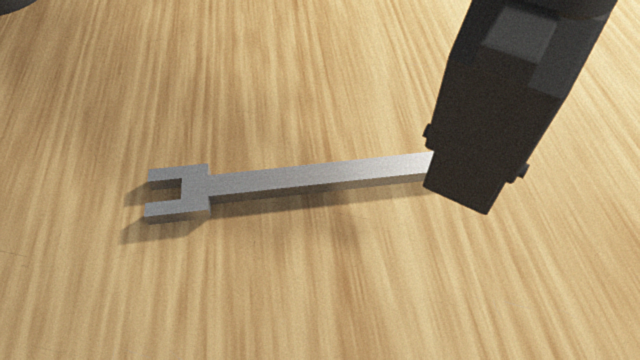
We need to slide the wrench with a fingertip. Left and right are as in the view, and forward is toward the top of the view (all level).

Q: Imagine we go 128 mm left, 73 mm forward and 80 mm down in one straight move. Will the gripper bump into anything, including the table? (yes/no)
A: yes
